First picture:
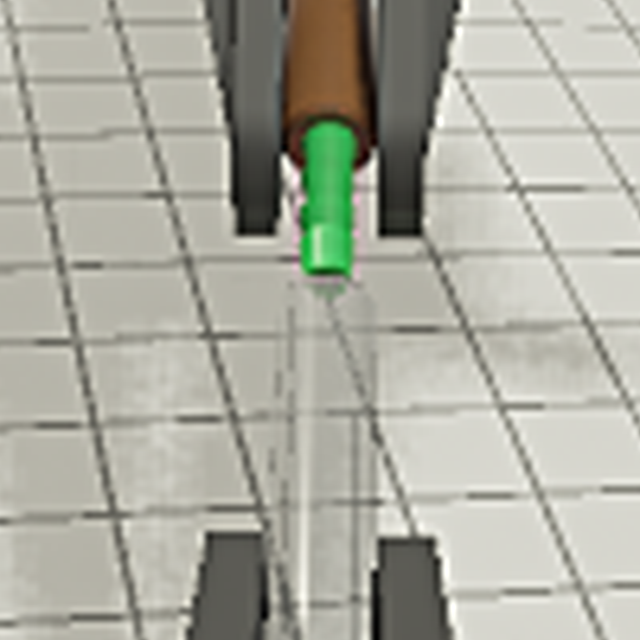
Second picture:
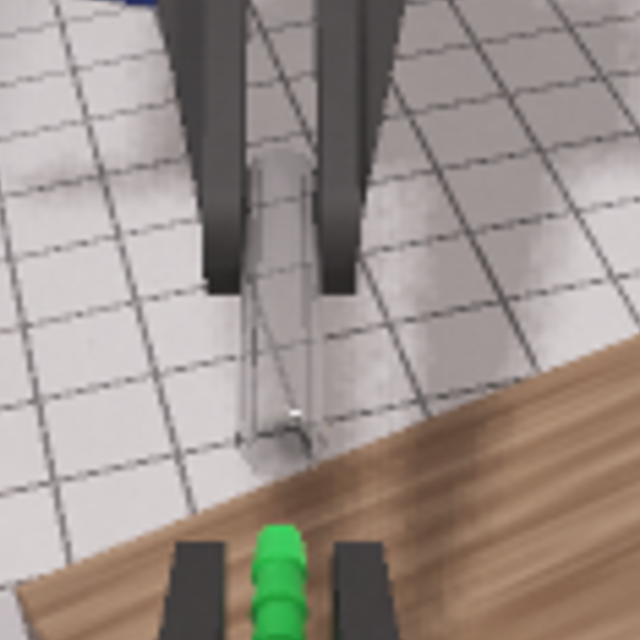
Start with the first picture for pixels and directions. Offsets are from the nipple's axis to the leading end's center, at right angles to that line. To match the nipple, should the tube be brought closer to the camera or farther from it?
Farther

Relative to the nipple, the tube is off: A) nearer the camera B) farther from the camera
A
